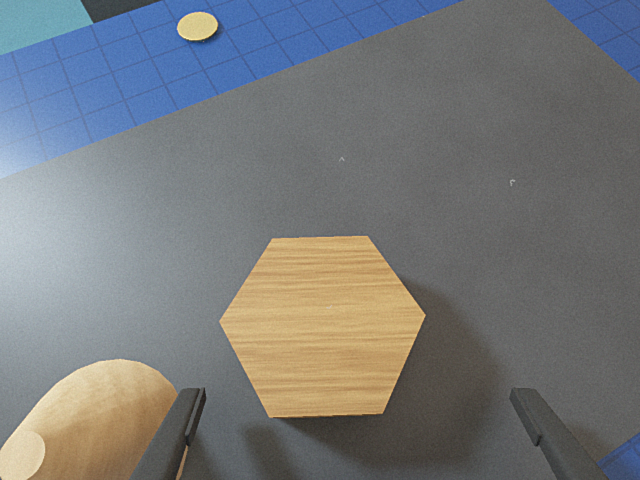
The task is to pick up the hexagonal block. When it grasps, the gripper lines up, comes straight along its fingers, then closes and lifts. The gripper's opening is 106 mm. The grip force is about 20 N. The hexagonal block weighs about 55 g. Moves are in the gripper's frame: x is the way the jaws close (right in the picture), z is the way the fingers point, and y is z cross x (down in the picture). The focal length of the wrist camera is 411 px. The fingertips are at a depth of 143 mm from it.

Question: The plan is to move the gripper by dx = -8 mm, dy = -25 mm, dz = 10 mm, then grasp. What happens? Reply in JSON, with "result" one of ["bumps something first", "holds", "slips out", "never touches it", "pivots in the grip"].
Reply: {"result": "slips out"}

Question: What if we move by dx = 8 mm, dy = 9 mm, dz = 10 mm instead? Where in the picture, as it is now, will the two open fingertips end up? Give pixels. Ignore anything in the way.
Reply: [235, 389] and [513, 389]

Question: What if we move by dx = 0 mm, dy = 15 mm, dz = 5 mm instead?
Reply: [214, 411] and [496, 411]
